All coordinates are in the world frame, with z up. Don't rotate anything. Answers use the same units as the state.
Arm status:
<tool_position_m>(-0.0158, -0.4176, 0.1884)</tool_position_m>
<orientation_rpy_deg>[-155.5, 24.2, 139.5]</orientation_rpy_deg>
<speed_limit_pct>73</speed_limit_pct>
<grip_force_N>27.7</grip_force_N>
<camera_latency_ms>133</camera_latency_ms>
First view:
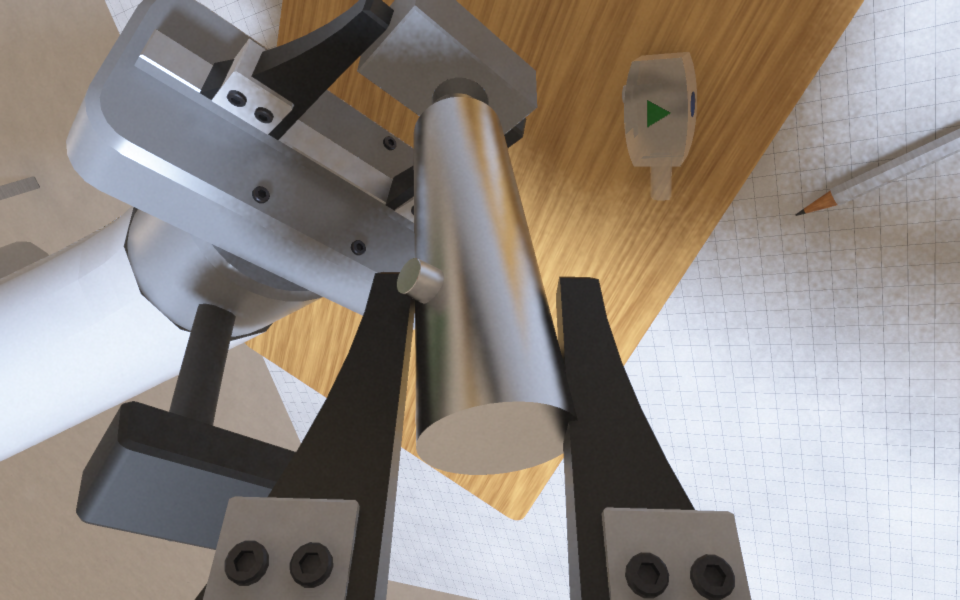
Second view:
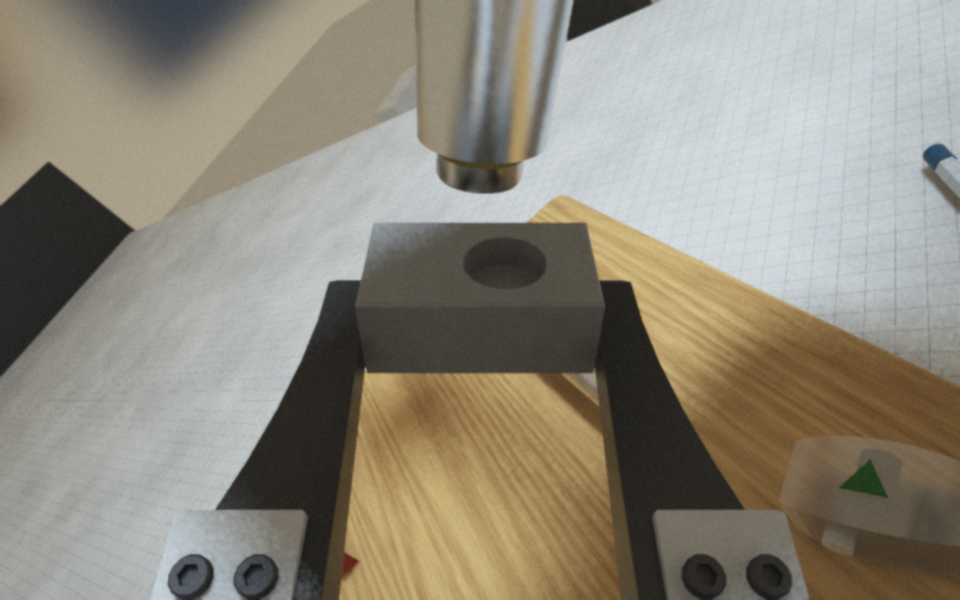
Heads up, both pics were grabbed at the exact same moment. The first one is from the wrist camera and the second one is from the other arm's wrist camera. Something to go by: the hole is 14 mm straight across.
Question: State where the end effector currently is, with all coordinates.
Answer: (-0.0158, -0.4176, 0.1884)
